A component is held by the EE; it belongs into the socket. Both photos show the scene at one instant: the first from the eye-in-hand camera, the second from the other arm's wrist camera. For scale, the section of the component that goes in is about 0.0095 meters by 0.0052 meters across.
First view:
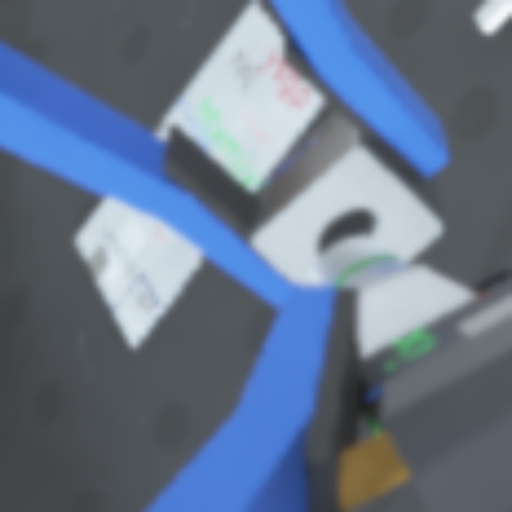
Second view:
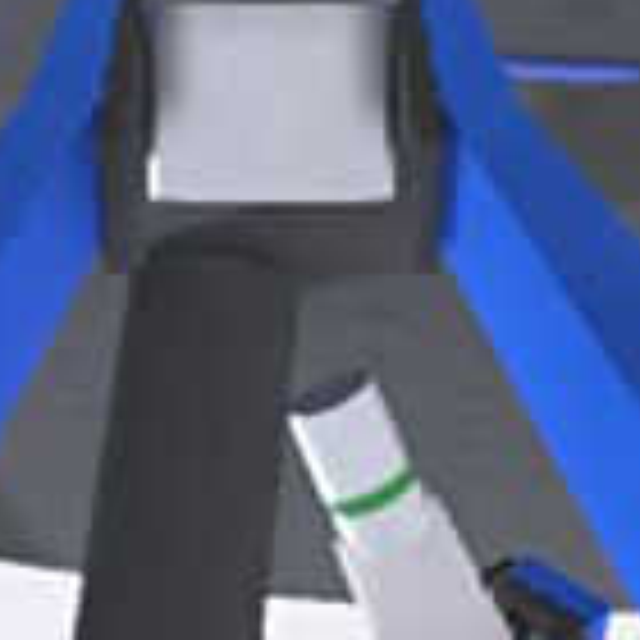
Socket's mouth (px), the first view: (346, 235)
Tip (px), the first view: (345, 261)
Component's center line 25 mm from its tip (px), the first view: (394, 306)
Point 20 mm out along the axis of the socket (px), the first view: (343, 296)
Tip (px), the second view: (328, 394)
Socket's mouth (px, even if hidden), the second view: (270, 152)
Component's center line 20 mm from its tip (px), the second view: (388, 525)
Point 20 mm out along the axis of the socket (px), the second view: (271, 321)
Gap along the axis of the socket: 26 mm
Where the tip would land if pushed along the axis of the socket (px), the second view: (333, 179)
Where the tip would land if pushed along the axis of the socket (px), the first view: (350, 185)

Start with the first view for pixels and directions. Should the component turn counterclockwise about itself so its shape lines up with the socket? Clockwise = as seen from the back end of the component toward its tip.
Yes

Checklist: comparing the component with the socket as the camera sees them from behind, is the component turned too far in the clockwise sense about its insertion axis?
Yes

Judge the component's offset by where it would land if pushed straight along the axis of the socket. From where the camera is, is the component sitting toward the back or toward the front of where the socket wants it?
front

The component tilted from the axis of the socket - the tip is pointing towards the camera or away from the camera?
Away

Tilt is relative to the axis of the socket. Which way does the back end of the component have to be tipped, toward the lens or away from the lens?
Away from the lens

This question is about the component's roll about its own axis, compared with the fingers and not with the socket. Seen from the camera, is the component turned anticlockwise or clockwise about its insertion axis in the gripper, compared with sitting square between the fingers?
Anticlockwise

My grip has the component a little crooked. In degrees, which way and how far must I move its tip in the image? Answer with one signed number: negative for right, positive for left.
-13°

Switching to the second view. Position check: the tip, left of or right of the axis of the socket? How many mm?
6 mm right

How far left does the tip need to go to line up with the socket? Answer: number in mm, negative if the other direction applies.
6
